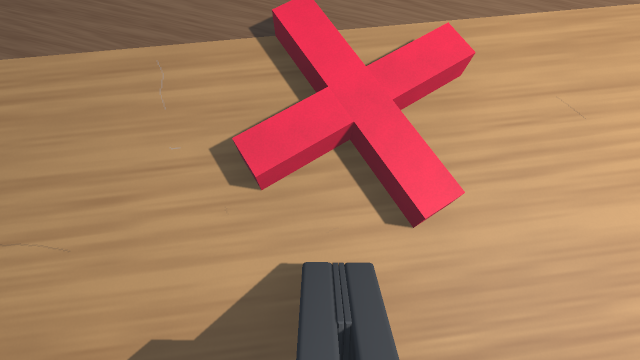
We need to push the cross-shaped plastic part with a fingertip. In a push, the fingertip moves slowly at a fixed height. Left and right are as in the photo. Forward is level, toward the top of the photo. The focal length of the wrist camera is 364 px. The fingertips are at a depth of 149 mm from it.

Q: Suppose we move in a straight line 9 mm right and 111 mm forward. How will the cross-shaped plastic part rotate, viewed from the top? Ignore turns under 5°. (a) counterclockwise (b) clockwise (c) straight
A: b
